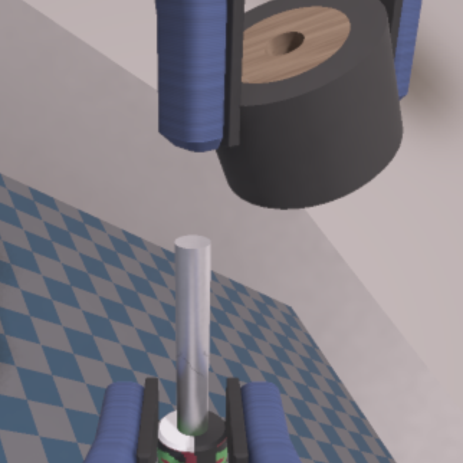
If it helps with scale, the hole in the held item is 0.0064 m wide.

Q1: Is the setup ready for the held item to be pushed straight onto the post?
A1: No. Tilt the held item's tail end 17 deg right and 20 deg to the far side, pivoting on its leading end. Move the held item 18.6 mm left and 26.7 mm to the near side. Then slide it straight on.

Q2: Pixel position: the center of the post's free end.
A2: [192, 241]

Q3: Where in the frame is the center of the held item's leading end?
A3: [311, 151]

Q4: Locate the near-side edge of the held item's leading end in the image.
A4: [323, 207]

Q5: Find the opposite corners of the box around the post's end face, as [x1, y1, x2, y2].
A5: [174, 235, 210, 248]

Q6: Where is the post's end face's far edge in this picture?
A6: [194, 235]

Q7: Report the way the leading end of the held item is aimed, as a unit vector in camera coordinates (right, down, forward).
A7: [0.33, 0.60, 0.73]

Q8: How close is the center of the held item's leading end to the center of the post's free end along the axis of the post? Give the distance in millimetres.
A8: 6.8 mm

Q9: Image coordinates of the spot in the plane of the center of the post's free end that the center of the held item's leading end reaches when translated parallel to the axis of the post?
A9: [308, 189]
